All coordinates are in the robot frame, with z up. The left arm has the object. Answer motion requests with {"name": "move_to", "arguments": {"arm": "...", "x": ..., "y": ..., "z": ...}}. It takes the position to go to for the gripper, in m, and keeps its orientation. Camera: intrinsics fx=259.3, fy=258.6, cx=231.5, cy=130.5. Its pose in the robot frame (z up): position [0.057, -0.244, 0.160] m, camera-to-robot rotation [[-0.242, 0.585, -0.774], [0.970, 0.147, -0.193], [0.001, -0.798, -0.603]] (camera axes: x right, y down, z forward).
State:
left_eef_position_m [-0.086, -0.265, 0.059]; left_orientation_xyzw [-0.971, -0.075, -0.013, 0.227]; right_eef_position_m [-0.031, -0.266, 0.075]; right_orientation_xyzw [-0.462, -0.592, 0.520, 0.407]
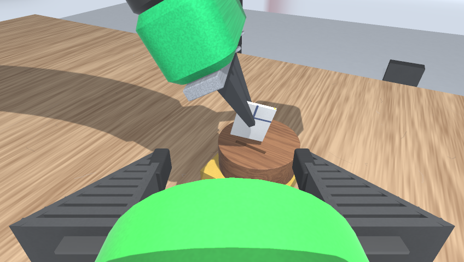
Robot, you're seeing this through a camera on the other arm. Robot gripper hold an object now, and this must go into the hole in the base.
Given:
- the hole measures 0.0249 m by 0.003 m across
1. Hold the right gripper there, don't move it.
{"name": "move_to", "arguments": {"arm": "right", "x": -0.031, "y": -0.266, "z": 0.075}}
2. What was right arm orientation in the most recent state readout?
[-0.462, -0.592, 0.520, 0.407]
